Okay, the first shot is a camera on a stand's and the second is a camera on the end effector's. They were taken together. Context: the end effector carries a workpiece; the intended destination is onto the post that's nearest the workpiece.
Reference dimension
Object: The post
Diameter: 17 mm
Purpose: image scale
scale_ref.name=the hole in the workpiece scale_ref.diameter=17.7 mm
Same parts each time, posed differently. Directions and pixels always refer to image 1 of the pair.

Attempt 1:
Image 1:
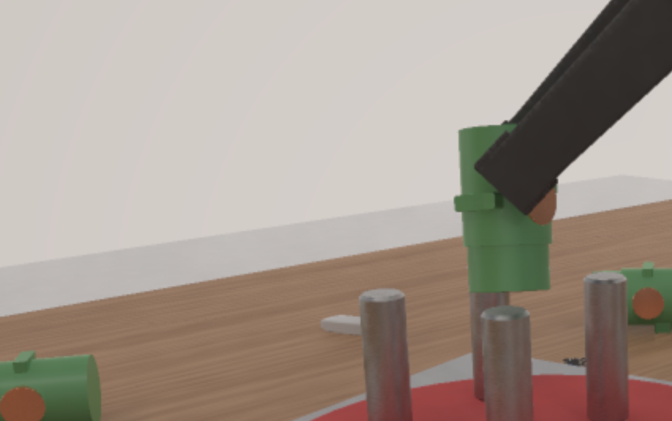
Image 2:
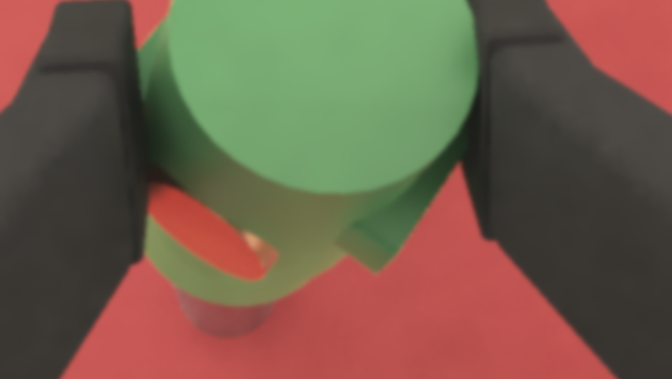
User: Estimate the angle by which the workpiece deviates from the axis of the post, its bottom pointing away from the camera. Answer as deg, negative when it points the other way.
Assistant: -12
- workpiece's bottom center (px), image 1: (510,291)
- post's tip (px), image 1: (505,310)

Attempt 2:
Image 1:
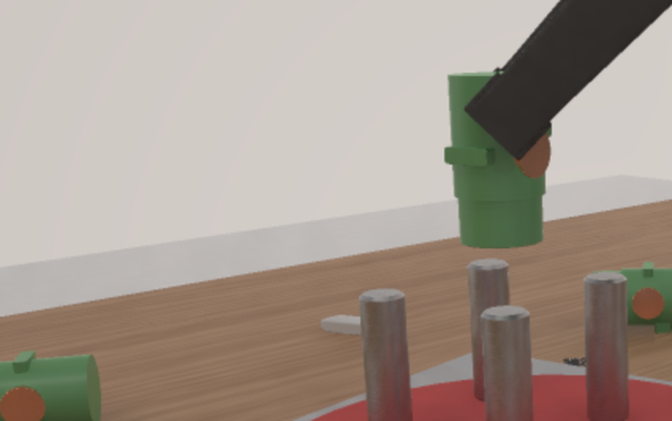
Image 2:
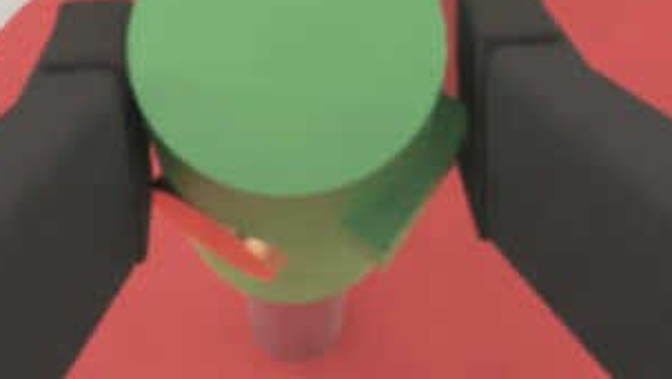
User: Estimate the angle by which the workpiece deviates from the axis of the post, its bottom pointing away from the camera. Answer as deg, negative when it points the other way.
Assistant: 0
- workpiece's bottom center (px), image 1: (502,240)
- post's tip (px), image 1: (505,310)

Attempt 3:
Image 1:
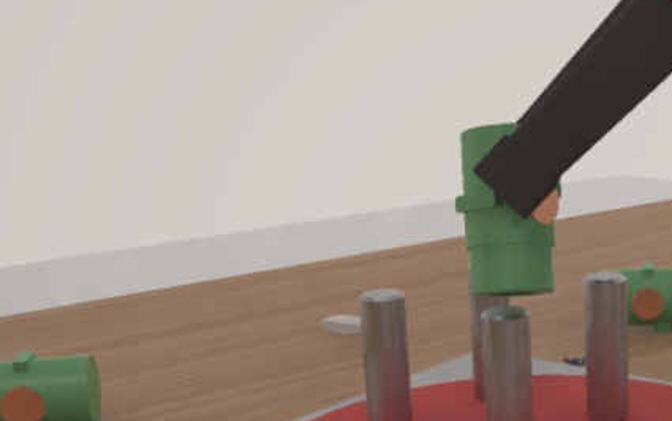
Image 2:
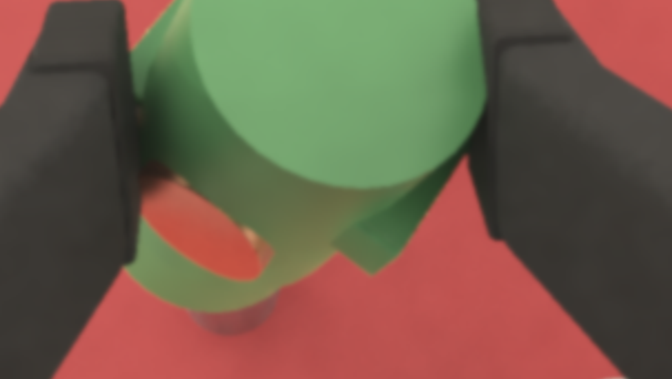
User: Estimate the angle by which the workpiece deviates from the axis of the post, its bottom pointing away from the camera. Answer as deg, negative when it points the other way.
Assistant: -18
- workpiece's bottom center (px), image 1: (513,293)
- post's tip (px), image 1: (505,310)
